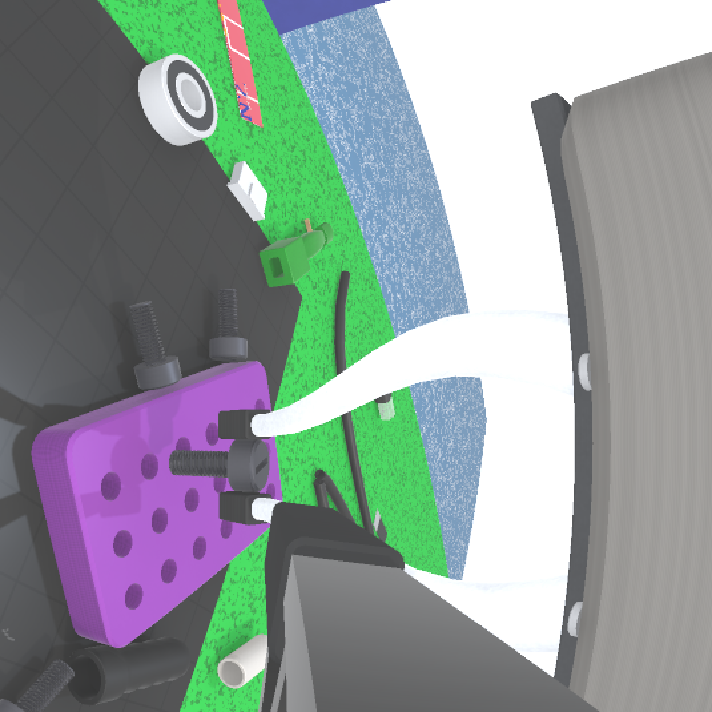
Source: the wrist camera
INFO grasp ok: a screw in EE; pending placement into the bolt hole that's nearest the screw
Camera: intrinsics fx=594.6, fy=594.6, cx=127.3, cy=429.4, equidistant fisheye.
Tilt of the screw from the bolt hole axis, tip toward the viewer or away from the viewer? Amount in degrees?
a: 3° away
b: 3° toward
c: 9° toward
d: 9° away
c
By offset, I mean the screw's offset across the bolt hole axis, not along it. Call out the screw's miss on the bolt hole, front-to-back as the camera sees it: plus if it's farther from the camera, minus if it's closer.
+2.1 mm
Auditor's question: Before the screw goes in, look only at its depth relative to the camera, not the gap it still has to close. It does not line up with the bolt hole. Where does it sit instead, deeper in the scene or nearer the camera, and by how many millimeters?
Deeper in the scene, 2.1 mm
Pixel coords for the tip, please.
[174, 462]
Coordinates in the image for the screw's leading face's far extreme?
[180, 462]
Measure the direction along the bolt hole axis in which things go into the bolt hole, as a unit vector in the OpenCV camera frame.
[-0.75, 0.00, 0.67]
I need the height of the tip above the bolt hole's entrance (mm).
7.9 mm
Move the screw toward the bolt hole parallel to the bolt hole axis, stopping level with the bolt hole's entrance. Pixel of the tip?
[154, 461]
